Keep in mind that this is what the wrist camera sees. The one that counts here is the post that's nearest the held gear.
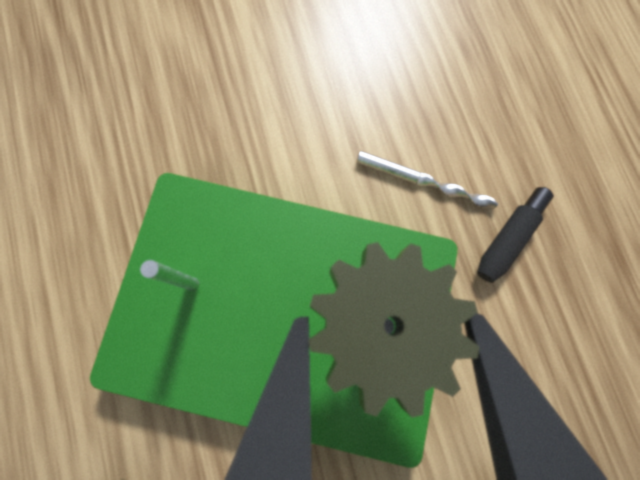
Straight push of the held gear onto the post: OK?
Yes. It's lined up and straight, so slide it straight on.

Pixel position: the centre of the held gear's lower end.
(386, 326)

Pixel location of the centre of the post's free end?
(385, 326)

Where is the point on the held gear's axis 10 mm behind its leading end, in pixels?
(392, 326)

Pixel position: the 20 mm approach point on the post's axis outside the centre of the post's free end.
(400, 326)

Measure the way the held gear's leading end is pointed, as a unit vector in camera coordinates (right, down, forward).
[-0.02, 0.21, 0.98]

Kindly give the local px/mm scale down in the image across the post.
3.5

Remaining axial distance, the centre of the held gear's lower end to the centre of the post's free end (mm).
Hard to tell from nearly end-on: about 0 to 9 mm. A side view would settle it.

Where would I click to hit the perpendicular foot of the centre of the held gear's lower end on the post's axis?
(385, 326)

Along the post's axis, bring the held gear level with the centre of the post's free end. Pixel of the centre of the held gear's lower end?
(385, 326)

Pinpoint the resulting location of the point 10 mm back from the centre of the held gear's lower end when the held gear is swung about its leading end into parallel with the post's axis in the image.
(392, 326)
